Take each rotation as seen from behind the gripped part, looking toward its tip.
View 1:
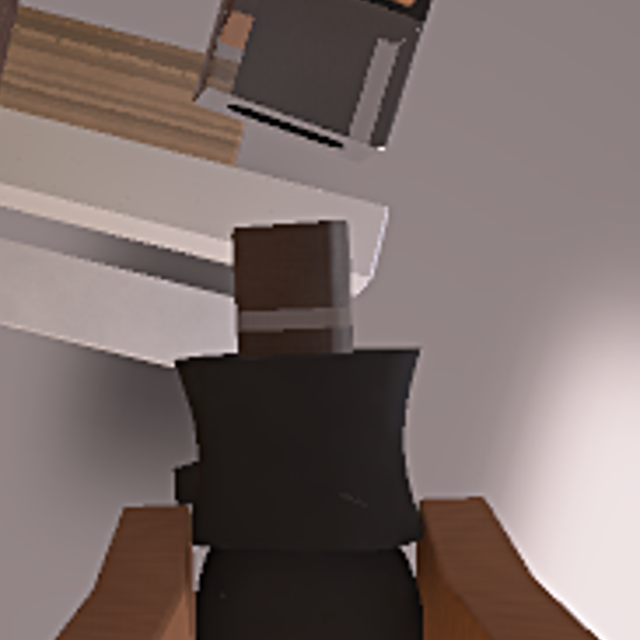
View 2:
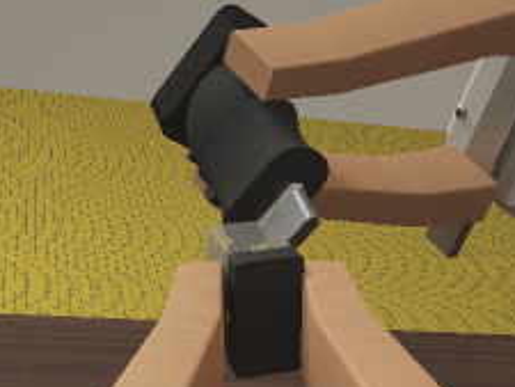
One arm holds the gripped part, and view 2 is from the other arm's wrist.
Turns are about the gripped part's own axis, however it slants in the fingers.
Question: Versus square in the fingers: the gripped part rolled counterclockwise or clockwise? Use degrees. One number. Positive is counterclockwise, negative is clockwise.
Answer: +24
